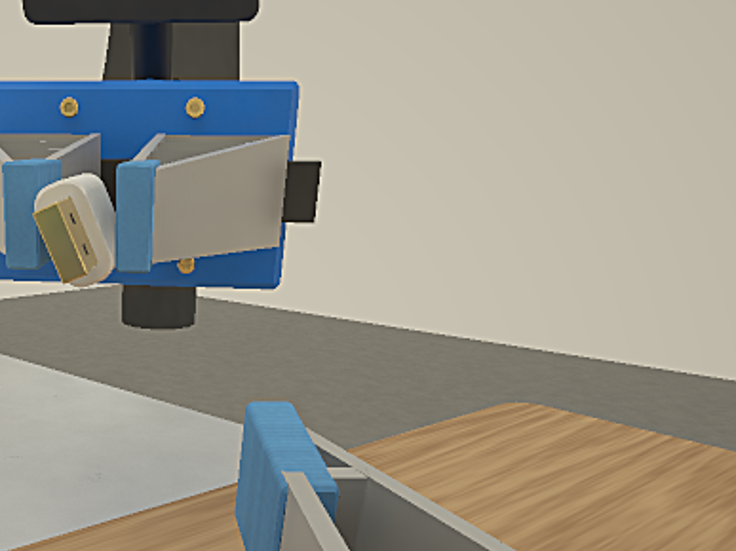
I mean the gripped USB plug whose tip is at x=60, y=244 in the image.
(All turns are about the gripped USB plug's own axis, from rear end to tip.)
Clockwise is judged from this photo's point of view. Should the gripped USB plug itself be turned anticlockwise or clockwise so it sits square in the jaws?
Clockwise

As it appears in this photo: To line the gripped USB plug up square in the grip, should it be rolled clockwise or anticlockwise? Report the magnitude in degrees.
Clockwise, 24°

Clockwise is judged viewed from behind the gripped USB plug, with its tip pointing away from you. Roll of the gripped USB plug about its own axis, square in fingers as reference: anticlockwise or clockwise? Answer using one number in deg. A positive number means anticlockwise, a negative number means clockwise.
-24

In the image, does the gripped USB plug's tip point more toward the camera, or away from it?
Toward
